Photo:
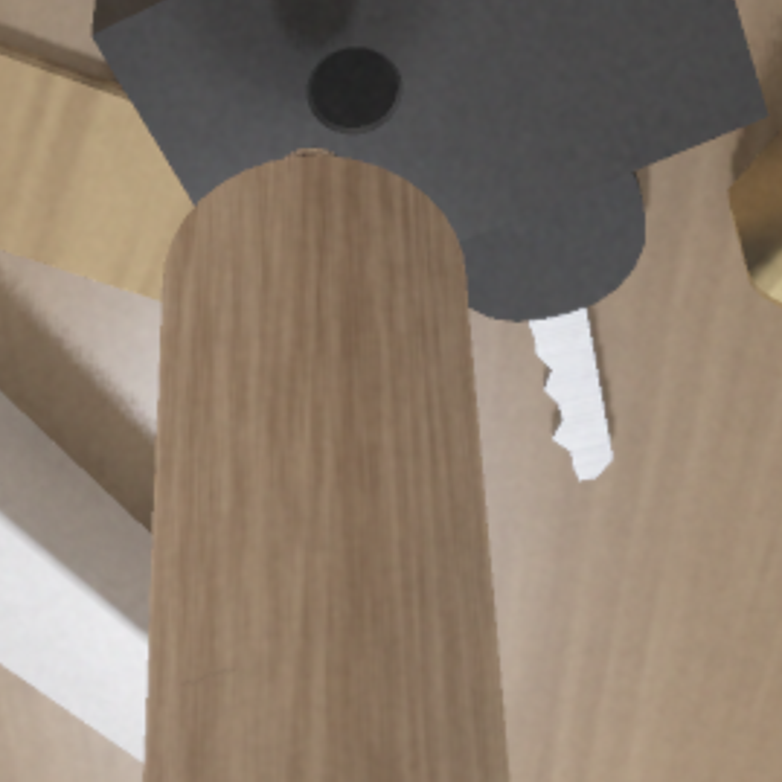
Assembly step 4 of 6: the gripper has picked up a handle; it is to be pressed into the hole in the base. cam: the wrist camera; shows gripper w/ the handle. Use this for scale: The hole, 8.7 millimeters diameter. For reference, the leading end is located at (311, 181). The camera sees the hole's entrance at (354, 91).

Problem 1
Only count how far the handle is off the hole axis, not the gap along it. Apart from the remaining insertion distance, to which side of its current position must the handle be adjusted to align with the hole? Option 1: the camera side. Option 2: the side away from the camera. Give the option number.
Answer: 1

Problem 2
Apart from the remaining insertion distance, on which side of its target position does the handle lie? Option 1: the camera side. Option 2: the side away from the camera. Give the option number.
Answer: 2

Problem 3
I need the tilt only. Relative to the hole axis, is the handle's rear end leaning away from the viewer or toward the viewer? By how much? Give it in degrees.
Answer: 0°

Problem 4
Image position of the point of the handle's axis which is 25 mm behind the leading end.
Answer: (315, 343)

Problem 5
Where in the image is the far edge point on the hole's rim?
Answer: (355, 130)

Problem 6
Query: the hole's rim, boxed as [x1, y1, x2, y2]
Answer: [311, 50, 397, 130]

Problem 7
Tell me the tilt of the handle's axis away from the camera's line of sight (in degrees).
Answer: 34

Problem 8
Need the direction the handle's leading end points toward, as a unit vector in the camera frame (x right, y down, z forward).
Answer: [0.00, -0.80, 0.60]

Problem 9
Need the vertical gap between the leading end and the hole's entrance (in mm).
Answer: 9.8

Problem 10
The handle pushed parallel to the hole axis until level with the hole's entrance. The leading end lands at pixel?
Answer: (309, 124)
